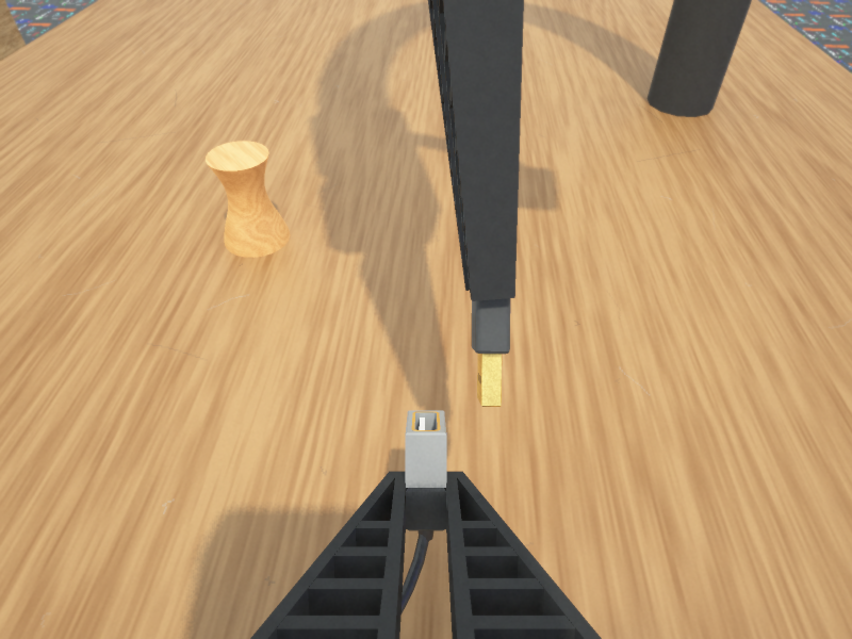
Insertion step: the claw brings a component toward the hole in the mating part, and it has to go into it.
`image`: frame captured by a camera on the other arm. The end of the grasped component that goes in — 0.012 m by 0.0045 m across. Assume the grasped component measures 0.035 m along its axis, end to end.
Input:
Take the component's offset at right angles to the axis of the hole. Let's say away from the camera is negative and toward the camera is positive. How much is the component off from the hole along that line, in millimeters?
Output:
+2 mm
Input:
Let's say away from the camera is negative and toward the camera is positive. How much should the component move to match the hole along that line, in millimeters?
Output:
-2 mm
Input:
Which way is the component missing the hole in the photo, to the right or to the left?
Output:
It's missing it to the right.
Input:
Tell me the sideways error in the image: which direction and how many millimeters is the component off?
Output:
Right, 15 mm
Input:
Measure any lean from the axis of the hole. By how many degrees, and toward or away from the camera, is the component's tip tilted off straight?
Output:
7 degrees, toward the camera.
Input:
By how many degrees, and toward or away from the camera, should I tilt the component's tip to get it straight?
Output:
7 degrees, away from the camera.
